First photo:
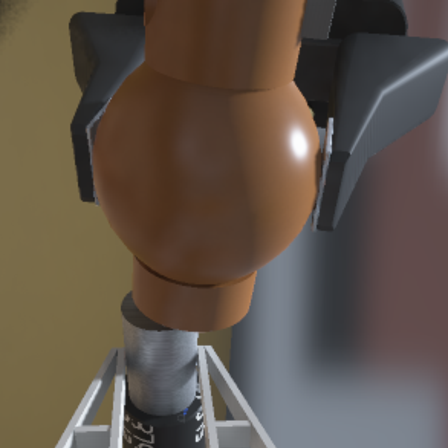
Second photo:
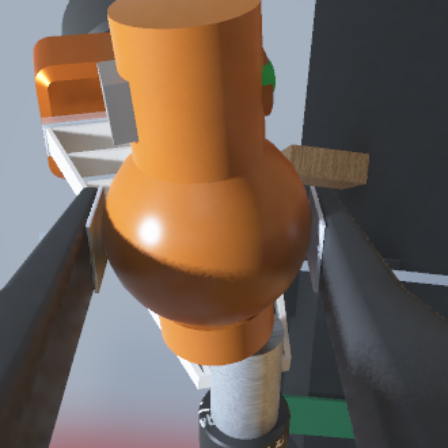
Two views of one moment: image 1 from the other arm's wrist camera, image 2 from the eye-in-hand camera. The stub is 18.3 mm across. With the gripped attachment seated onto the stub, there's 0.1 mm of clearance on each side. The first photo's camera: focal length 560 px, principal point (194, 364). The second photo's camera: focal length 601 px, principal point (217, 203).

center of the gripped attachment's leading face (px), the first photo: (191, 296)
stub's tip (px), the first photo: (159, 305)
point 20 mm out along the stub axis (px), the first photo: (157, 231)
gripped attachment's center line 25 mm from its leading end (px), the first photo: (203, 194)
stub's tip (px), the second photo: (247, 329)
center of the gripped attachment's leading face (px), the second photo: (217, 321)
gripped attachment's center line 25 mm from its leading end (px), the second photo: (209, 241)
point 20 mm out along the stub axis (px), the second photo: (249, 263)
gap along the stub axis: 3.3 mm
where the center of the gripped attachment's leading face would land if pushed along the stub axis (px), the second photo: (217, 332)
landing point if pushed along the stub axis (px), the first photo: (191, 307)
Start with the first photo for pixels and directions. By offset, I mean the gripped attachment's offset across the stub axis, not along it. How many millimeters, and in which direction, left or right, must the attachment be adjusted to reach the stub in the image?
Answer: 7.4 mm, left
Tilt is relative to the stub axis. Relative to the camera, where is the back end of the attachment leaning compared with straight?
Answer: Away from the camera
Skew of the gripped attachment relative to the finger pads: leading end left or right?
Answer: left
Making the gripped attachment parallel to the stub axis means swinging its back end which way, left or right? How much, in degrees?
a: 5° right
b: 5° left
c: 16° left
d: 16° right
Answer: b
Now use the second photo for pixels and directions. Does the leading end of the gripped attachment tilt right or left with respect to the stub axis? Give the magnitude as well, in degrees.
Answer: right, 4°
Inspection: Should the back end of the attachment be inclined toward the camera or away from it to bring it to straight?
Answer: The back end should be inclined 4° away from the camera.
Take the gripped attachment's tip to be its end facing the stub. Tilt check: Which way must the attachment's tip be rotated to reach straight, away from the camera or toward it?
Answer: The tip must be rotated 4° toward the camera.
